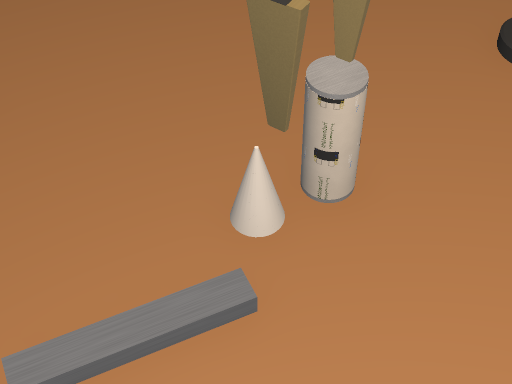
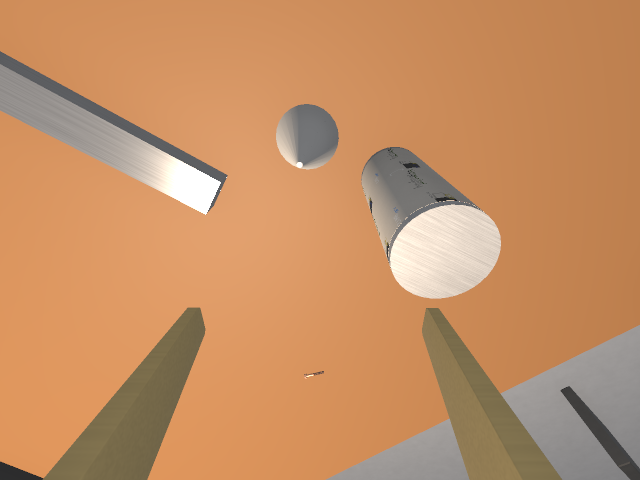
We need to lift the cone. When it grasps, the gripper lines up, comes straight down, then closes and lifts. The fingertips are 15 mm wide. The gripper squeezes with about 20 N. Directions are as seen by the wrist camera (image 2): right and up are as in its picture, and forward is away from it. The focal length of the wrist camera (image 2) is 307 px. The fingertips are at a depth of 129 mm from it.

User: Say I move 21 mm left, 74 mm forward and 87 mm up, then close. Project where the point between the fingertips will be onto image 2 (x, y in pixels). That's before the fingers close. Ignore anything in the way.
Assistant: (283, 159)

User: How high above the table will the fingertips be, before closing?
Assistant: 60 mm

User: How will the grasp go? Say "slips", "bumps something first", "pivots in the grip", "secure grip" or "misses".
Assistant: secure grip

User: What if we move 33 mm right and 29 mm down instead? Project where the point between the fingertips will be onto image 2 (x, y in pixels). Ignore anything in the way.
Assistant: (392, 387)

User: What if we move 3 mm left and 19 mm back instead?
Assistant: (304, 332)

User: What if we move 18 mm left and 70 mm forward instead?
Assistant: (286, 291)

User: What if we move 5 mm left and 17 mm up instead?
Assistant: (300, 278)
